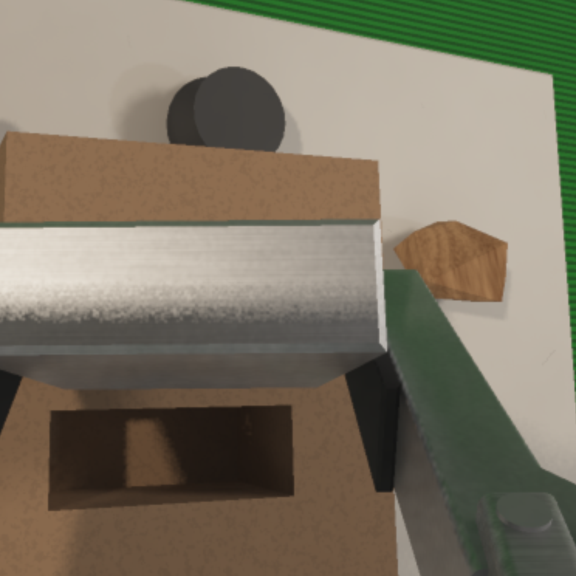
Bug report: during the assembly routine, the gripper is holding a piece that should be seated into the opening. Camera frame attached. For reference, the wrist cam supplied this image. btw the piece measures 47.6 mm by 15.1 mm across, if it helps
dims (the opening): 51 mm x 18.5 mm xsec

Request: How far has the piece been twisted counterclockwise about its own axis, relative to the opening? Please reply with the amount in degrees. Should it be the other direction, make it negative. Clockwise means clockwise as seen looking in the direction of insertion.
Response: -0.9

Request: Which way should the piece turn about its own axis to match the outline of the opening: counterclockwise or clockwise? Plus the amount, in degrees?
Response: 0.9° counterclockwise

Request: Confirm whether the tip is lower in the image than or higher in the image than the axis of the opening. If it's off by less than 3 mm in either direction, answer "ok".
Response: Higher

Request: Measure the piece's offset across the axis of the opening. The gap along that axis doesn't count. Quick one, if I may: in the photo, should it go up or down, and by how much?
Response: Down, 20.4 mm

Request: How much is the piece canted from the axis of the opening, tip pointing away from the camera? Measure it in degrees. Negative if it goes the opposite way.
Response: 20.4

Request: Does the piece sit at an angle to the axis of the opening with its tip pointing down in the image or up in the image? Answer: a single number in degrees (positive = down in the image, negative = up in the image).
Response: 1.9

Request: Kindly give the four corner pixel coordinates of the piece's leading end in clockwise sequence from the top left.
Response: (73, 315), (308, 313), (311, 382), (71, 384)

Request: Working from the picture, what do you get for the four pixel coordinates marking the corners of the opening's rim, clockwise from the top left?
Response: (50, 410), (291, 404), (294, 496), (47, 511)

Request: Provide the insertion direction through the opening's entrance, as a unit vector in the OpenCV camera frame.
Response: [-0.34, 0.18, 0.92]

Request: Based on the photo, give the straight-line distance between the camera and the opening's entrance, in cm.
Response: 18.8 cm

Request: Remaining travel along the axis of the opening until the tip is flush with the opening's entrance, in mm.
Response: 11.6 mm

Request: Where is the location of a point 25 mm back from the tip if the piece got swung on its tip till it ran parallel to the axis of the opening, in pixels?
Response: (238, 343)

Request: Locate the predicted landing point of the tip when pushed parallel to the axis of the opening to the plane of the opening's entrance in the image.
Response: (173, 350)

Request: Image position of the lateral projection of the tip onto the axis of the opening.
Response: (195, 459)
